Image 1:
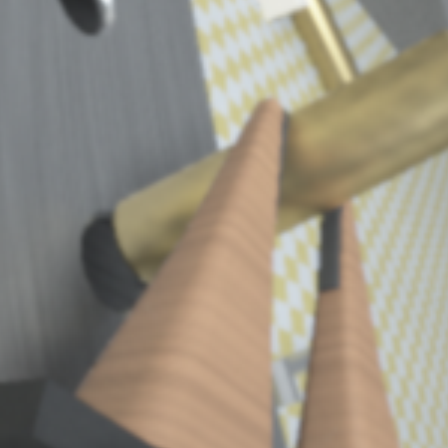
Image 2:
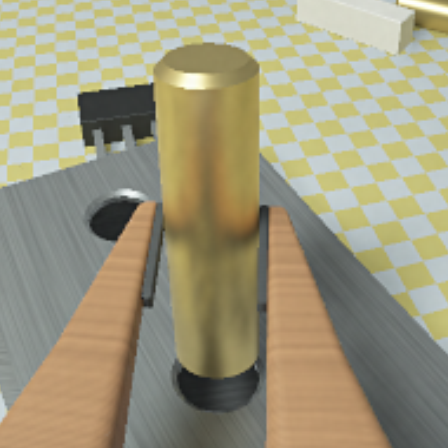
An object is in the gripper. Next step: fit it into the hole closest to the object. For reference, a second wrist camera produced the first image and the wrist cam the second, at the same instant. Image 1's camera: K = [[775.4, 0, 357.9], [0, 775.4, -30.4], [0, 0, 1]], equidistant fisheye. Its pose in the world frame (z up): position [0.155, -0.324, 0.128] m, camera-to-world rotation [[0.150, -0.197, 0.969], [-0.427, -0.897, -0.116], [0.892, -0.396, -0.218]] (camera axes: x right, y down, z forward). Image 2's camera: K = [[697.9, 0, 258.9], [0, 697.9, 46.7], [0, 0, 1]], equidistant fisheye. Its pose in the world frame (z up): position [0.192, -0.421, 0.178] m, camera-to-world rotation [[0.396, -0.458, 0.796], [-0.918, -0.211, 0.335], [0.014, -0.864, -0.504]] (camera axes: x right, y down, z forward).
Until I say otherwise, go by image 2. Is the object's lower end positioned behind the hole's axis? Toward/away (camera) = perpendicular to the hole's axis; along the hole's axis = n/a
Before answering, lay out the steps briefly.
Image 2: tip at (217, 353), hole at (217, 374)
Image 1: tip at (138, 247), hole at (117, 263)
Let g be the gap along the axis, d the offset away from image 2's camera, and s the offset to the right in image 2
s ≈ 0.3 mm
In image 2 it looks 5.2 mm out along the axis: 0.54 g + 0.84 d = 5.2
In image 1 it looks 5.3 mm out along the axis: 0.8 g + 0.39 d + 0.46 s = 5.3
Solving: g = 5.0 mm, d = 3.0 mm
Answer: yes
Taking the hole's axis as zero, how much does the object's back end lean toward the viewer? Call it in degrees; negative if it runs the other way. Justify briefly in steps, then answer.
Tip at (217, 353)
50 mm back along its center line: (210, 186)
If it were straight, that would be at (211, 211)
The difference has a component of 27.8 px away from the viewer
At about 3.3 px/mm, that's 27.8 / 3.3 = 8.4 mm
Its back end leans asin(8.4 / 50) = 10° that way, so its tip points toward the viewer
Answer: -10
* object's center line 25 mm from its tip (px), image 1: (237, 198)
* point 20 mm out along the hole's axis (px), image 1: (194, 240)
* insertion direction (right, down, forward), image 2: [-0.01, 0.86, 0.50]
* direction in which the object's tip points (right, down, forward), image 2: [0.00, 0.94, 0.35]
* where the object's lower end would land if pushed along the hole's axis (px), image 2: (218, 364)
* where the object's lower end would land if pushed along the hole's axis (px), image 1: (120, 252)
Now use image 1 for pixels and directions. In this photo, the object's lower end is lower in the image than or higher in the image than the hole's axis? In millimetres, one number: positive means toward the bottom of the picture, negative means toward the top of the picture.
-2.0
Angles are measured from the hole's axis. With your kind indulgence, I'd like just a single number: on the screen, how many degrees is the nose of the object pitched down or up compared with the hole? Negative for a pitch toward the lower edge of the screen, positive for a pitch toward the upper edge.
-7°
